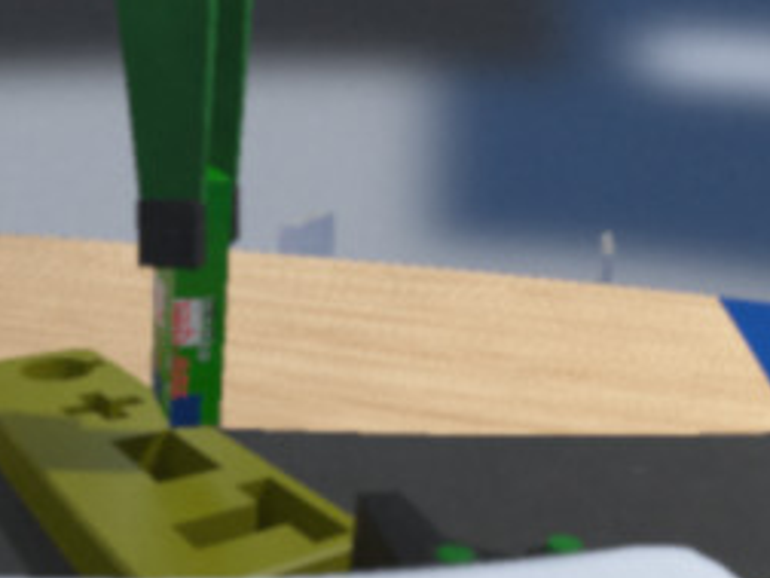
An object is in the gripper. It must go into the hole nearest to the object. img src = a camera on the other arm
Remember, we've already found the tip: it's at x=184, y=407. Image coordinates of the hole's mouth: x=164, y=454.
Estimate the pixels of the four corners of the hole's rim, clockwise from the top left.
x=108, y=441, x=169, y=428, x=224, y=468, x=158, y=483

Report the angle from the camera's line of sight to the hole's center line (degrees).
66°

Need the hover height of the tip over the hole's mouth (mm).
16.5 mm

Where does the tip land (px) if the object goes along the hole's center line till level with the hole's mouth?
x=184, y=453

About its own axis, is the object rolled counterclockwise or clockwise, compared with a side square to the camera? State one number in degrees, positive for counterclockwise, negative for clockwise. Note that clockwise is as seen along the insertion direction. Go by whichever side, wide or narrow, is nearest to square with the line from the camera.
14

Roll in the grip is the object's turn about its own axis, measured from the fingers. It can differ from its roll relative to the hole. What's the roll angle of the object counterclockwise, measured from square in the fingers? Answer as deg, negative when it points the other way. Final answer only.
29

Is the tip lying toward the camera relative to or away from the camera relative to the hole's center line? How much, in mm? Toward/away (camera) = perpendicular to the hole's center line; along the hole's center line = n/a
Hard to tell from this view: somewhere between 7.0 mm toward and 5.0 mm away. A closer look or another angle would help.

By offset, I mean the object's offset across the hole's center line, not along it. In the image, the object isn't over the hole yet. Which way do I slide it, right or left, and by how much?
Left, 6.8 mm

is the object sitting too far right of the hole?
yes

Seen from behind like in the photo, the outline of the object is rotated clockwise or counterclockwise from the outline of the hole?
clockwise

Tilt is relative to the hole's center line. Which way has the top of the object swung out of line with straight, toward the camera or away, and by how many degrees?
Toward the camera, 4°

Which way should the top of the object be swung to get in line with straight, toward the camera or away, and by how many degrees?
Away from the camera, 4°

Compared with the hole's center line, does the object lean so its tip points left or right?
Left

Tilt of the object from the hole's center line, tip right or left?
Left
